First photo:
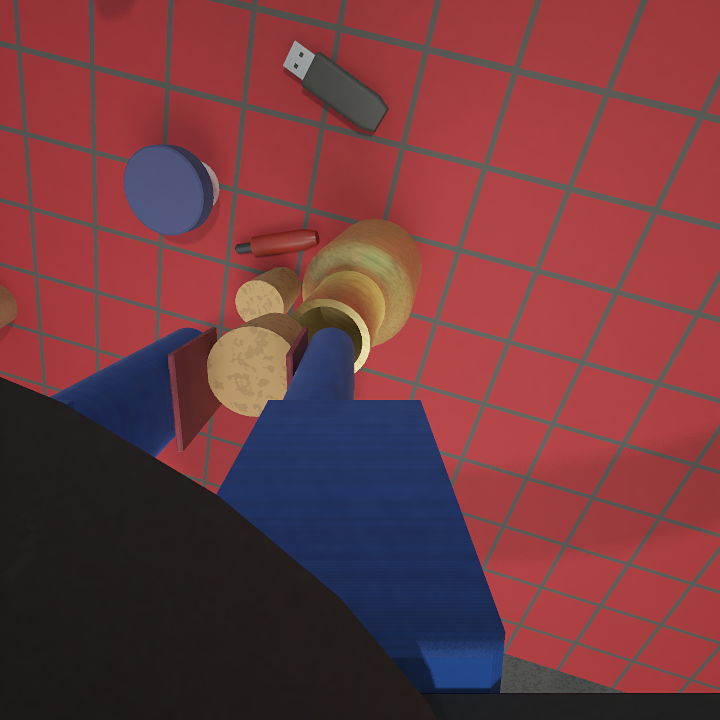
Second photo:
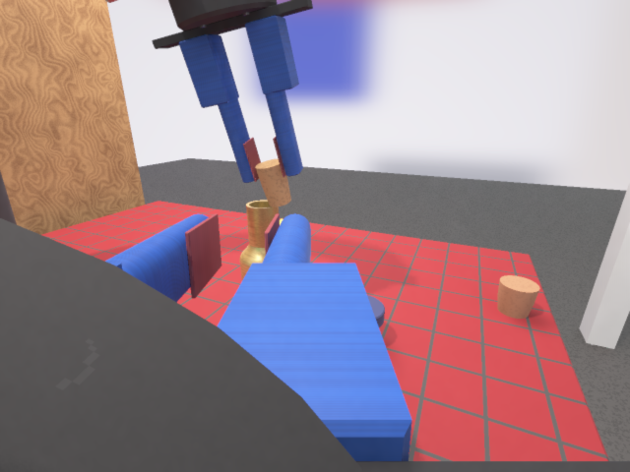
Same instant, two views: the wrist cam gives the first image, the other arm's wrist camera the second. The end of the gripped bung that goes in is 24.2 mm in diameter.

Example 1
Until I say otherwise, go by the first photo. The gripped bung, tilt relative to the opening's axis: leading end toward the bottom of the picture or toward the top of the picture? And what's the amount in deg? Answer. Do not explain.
10° down
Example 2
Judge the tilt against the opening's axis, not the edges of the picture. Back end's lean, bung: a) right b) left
a
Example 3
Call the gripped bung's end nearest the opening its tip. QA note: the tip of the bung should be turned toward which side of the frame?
Right
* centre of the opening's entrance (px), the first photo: (327, 340)
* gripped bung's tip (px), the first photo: (276, 343)
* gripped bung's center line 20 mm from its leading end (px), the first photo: (265, 356)
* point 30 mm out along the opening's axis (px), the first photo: (302, 378)
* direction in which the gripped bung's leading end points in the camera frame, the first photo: [0.00, -0.25, 0.97]
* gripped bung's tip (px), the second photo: (280, 202)
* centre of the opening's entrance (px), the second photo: (262, 204)
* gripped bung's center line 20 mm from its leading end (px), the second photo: (274, 182)
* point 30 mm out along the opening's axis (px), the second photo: (260, 172)
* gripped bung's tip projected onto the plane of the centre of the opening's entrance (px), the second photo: (280, 204)
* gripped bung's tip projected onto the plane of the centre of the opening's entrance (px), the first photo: (278, 340)
